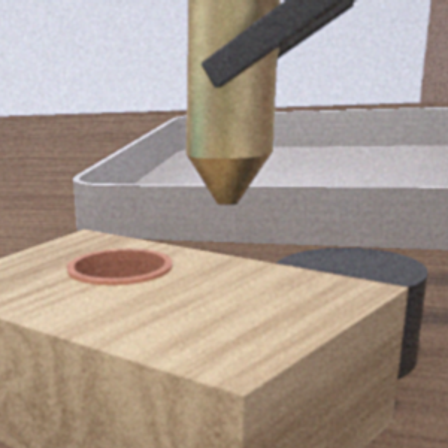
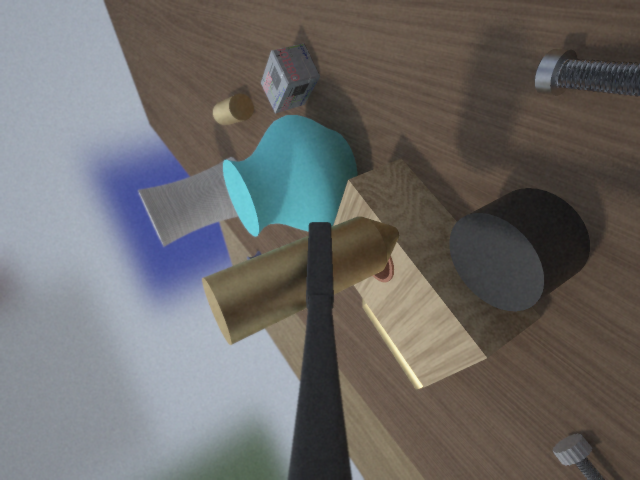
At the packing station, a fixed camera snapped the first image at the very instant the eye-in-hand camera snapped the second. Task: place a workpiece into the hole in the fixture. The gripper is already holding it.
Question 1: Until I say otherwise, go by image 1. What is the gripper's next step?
Swing the workpiece's back end 3° towards the camera, pivoting on its tip. Shift the workpiece 29 mm left and 27 mm towards the camera. Then guide it straight in.
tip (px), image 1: (227, 203)
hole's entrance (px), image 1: (119, 263)
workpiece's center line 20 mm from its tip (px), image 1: (229, 129)
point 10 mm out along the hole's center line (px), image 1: (117, 225)
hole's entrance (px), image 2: (374, 258)
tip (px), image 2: (394, 232)
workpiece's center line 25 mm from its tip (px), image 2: (343, 255)
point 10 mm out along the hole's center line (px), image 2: (358, 266)
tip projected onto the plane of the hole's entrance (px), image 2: (408, 225)
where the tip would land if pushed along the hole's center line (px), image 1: (226, 230)
